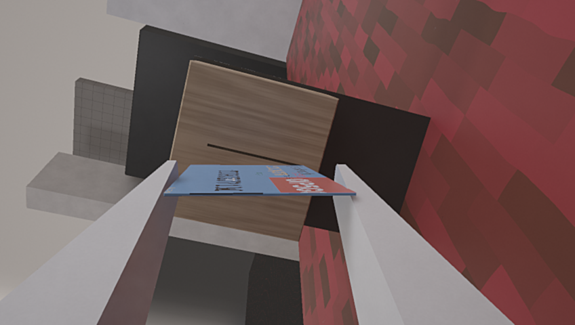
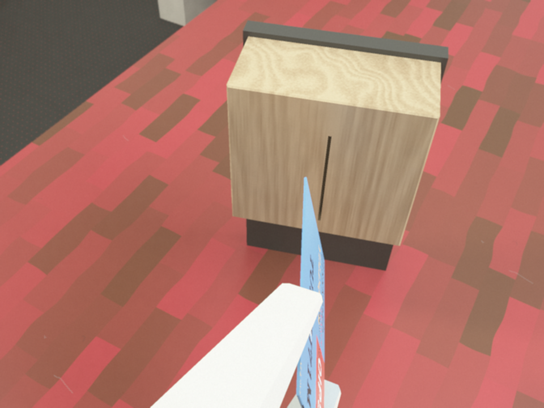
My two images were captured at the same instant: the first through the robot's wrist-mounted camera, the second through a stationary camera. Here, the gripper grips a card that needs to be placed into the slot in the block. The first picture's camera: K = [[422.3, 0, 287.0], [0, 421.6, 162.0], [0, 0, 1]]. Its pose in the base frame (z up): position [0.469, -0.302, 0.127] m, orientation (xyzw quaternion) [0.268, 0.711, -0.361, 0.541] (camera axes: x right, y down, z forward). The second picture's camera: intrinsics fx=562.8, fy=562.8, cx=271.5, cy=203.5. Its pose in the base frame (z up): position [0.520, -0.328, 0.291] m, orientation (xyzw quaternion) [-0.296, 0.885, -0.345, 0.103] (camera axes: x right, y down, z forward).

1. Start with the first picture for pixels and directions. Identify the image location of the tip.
[248, 166]
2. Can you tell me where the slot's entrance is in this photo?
[256, 156]
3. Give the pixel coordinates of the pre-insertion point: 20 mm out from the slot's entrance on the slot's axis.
[257, 164]
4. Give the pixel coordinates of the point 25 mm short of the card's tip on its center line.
[251, 171]
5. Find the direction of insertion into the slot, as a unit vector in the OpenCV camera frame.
[-0.10, -0.22, 0.97]
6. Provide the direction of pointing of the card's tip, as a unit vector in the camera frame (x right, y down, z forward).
[-0.14, -0.08, 0.99]
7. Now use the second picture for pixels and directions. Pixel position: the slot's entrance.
[324, 181]
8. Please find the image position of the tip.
[315, 222]
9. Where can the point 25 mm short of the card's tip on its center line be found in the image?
[314, 271]
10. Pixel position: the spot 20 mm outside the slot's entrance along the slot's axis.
[317, 213]
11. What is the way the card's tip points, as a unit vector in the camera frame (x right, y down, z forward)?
[0.06, -0.74, 0.67]
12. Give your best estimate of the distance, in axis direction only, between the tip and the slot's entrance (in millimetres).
30
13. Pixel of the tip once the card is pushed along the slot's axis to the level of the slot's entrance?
[325, 173]
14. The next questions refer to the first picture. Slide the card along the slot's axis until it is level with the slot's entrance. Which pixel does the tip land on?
[247, 153]
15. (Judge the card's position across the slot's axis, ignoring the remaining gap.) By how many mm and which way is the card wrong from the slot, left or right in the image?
5 mm left
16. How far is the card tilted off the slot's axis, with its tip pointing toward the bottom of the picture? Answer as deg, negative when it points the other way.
+8
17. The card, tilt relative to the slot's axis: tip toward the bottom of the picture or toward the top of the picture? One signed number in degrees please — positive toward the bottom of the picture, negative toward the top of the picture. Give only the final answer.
+8
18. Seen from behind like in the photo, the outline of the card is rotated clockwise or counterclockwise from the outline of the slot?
counterclockwise
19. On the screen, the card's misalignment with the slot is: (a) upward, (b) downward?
(a) upward
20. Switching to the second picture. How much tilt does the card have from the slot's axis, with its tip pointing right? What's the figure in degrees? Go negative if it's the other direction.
-8
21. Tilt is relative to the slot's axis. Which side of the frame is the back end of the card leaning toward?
Right
